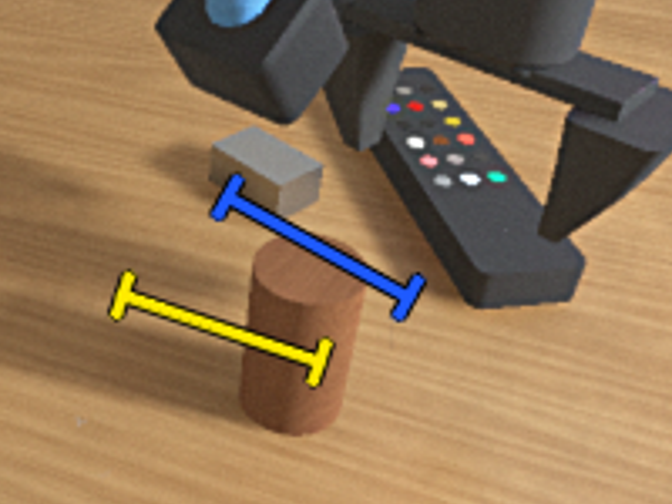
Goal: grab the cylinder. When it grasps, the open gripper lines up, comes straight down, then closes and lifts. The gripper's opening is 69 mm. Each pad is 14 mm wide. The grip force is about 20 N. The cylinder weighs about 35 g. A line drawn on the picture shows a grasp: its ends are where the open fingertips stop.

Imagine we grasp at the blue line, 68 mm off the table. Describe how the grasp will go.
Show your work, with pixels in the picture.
Open fingertips: (227, 197) and (408, 297)
Way in: clear.
Between the pads: nothing. They close 10 mm short of it.
Answer: The fingers miss it, and close on air.
